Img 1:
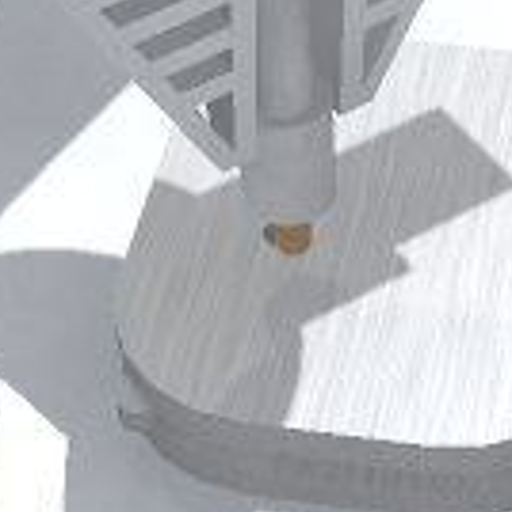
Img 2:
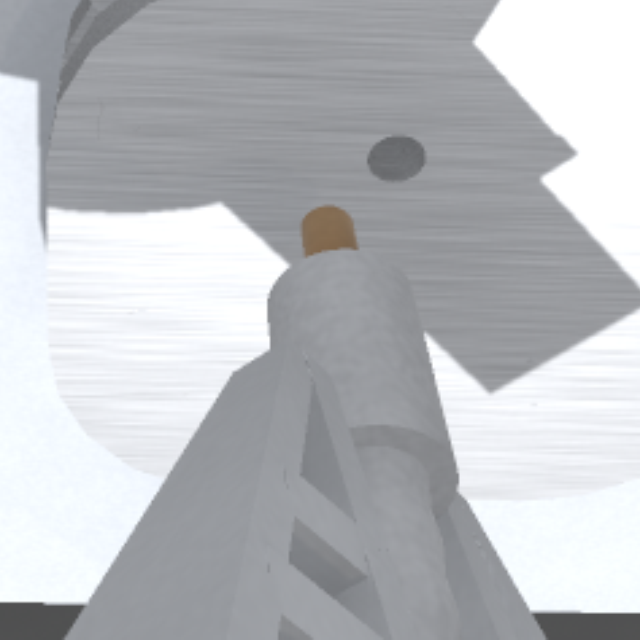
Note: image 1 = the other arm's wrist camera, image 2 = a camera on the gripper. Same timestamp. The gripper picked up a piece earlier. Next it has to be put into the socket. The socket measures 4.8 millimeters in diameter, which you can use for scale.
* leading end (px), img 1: (293, 243)
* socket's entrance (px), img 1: (283, 232)
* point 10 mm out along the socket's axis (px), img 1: (278, 173)
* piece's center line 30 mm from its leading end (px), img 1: (278, 51)
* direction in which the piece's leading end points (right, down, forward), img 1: [0.02, 0.72, 0.69]
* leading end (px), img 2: (326, 225)
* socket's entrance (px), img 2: (396, 159)
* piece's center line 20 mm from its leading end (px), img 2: (362, 437)
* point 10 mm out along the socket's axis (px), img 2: (419, 243)
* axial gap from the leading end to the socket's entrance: 5.1 mm
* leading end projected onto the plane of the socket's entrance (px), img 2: (319, 184)
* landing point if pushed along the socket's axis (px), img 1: (296, 272)
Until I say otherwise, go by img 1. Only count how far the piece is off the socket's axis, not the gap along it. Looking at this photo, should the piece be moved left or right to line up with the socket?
It should be moved left.
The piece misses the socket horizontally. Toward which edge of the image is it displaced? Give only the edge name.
right
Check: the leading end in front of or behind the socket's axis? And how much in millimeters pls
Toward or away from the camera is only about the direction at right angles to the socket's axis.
in front, 6.6 mm
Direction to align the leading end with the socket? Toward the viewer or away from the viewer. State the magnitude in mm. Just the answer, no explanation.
away, 6.6 mm
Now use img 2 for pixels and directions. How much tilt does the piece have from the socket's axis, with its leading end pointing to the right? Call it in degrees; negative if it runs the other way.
0
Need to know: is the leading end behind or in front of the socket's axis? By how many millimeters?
behind, 1.0 mm
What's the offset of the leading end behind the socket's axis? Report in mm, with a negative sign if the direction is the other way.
+1.0
